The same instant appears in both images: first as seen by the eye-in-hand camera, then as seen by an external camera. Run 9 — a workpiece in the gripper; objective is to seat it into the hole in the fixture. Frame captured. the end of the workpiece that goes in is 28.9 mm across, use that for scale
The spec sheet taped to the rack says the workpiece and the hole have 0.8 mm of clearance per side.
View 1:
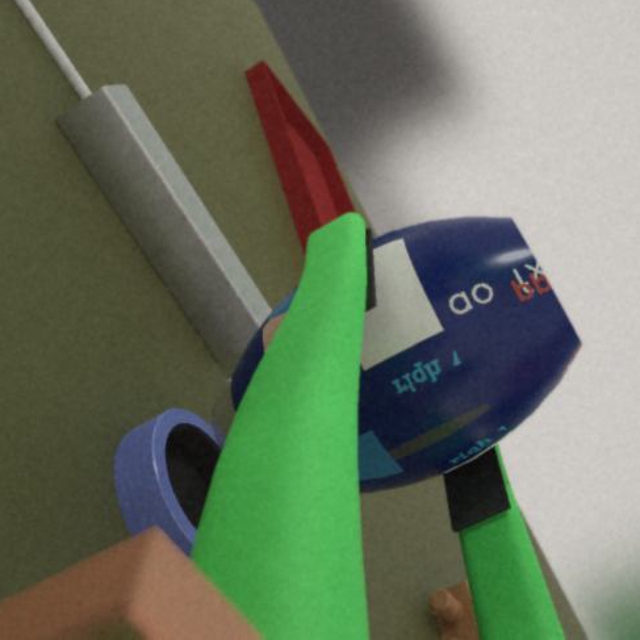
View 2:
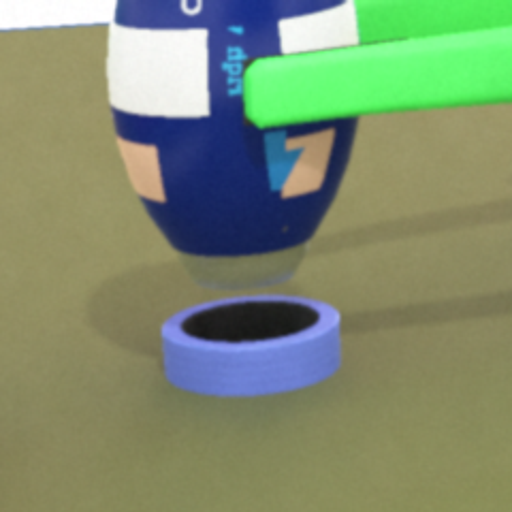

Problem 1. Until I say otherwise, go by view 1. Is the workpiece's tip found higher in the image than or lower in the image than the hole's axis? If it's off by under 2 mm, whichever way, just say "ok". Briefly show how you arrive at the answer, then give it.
Tip at (240, 441), hole at (207, 483)
Gap along the axis ≈ 12.5 mm
Pushed straight in, it lands at (197, 464)
Its miss has a component of 21.3 px toward the top of the picture
Scale that way ≈ 4.16 px/mm
Offset = 21.3 / 4.16 = 5.1 mm
Answer: Higher
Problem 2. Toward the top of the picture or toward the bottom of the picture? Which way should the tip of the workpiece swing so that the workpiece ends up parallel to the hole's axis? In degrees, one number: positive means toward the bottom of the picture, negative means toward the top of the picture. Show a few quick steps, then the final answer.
Tip at (240, 441)
50 mm back along its center line: (422, 345)
If it were straight, that would be at (422, 345)
The difference has a component of 0.8 px toward the bottom of the picture
At about 4.44 px/mm, that's 0.8 / 4.44 = 0.2 mm
Its rear end leans asin(0.2 / 50) = 0° that way
Answer: 0
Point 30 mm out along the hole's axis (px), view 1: (311, 428)
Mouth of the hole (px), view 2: (249, 321)
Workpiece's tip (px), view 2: (244, 275)
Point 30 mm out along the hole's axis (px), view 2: (242, 193)
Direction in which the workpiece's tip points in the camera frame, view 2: [0.12, 0.91, 0.40]
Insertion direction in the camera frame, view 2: [0.13, 0.91, 0.40]
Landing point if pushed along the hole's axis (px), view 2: (247, 327)
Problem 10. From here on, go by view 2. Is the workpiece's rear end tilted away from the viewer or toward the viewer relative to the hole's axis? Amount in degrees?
0 degrees
